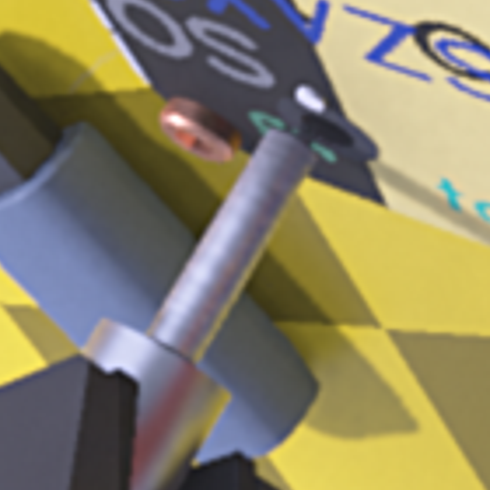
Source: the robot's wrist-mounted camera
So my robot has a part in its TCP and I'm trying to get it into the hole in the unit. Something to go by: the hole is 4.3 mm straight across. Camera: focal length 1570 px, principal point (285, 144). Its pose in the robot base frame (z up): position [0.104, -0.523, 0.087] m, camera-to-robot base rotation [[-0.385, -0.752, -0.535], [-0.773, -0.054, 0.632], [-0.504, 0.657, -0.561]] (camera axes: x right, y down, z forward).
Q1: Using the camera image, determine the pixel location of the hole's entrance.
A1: (328, 130)
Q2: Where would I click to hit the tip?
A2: (296, 138)
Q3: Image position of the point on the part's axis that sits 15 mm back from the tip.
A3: (188, 320)
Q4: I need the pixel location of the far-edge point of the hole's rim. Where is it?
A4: (324, 138)
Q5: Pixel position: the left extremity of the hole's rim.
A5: (301, 115)
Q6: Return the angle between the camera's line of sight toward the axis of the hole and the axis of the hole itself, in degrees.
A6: 71
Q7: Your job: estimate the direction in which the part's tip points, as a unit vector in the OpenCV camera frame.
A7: [0.49, -0.83, 0.26]
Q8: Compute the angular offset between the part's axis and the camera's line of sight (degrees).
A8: 75
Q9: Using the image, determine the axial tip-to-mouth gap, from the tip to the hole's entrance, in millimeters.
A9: 1.0
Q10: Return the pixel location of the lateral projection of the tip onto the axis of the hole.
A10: (322, 142)
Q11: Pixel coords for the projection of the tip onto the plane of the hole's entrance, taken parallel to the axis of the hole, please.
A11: (303, 126)
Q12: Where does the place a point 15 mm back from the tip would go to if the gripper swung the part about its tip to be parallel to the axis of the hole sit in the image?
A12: (197, 323)
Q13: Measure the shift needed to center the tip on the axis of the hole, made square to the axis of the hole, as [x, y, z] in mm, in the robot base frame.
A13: [0.1, -2.6, 0.3]
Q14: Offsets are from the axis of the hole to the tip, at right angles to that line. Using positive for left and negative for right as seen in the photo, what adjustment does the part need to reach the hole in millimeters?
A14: -1.7 mm
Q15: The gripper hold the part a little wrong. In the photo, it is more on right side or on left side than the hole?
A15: Left side
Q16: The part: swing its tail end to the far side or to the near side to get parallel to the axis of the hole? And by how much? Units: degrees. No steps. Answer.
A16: 3° to the near side
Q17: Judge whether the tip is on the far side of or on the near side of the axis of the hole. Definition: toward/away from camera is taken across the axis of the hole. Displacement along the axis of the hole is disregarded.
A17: far side
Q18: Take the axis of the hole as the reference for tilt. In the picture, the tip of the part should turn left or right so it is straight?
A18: left
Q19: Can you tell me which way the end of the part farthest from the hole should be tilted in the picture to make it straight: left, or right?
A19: Right
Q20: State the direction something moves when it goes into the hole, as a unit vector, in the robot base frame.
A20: [0.29, -0.11, -0.95]
